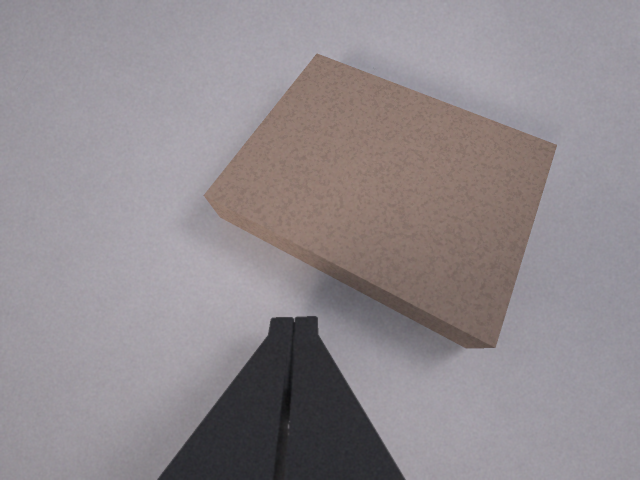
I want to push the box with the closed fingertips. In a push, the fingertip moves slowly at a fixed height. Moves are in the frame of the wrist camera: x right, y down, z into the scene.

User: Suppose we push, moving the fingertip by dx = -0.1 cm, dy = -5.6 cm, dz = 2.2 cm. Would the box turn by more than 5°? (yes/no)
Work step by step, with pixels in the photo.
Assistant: The push goes from [295, 331] to [296, 201].
In the photo, it goes mostly up.
The center of mass is at [382, 182]. Projected to the push's height, it's at [383, 178].
The push's line passes left of the center of mass.
Pushing up, left of the center of mass, turns it clockwise.
Answer: yes

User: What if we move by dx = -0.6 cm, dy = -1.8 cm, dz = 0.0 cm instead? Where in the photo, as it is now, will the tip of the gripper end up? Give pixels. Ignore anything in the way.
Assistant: [279, 286]

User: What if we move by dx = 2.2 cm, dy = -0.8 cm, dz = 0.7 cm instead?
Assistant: [347, 307]

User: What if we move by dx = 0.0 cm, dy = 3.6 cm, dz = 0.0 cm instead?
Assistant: [295, 420]
